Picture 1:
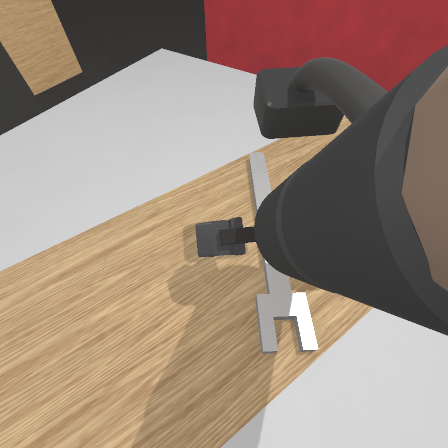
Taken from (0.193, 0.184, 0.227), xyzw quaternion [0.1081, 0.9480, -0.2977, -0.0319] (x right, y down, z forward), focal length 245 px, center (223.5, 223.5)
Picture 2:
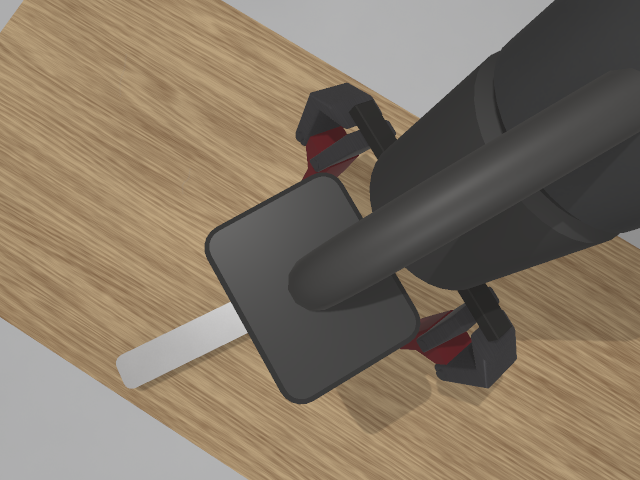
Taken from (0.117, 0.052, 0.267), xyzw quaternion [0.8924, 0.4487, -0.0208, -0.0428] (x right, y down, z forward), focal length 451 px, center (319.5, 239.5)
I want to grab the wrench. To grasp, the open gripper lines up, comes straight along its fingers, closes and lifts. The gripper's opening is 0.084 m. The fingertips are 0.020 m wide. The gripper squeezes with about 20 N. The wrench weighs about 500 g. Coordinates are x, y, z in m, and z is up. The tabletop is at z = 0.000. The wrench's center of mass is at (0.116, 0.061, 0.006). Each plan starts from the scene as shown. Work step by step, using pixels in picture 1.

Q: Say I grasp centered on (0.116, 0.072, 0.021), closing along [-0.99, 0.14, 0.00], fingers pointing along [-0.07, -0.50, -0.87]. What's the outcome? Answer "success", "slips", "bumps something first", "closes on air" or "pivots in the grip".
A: Open fingertips: (232, 241) and (316, 234)
Their height above the table: 0.021 m
Way in: clear.
Between the pads: nothing. They close 0.005 m short of it.
Answer: closes on air

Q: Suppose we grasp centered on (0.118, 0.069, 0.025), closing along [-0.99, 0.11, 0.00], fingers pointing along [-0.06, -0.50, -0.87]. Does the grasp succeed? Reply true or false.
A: Open fingertips: (230, 238) and (315, 230)
Their height above the table: 0.025 m
Way in: clear.
Between the pads: nothing. They close 0.009 m short of it.
Answer: false

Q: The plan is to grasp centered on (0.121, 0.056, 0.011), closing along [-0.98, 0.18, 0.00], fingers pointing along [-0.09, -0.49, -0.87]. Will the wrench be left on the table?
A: Open fingertips: (224, 232) and (303, 229)
Their height above the table: 0.011 m
Way in: clear.
The fingers overlap it by 0.007 m from their tips.
Width at the pads: 0.019 m
Once gripped, the pads press on it head-on.
Weight: about 500 g
Center of mass: (269, 237)
The pads can hold that.
Answer: No
